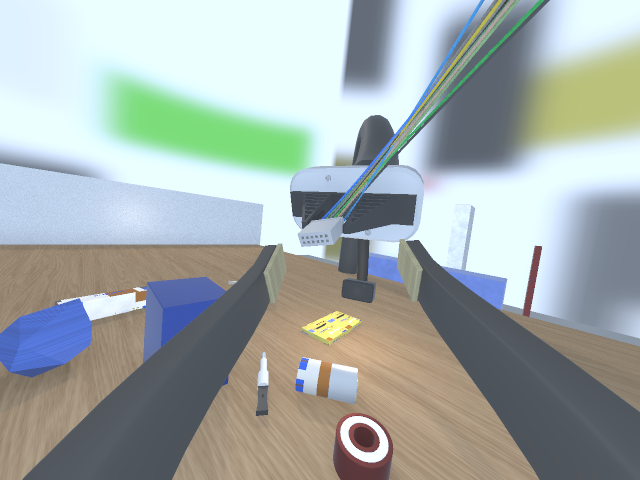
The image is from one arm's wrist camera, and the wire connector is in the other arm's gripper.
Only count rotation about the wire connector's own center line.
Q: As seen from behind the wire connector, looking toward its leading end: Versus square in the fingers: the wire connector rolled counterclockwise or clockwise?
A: clockwise
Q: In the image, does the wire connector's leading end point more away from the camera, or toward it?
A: toward
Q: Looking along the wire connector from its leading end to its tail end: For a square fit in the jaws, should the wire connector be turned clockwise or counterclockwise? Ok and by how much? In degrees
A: clockwise, 11°
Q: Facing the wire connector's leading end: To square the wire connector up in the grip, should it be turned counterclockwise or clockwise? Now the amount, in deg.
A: clockwise, 11°
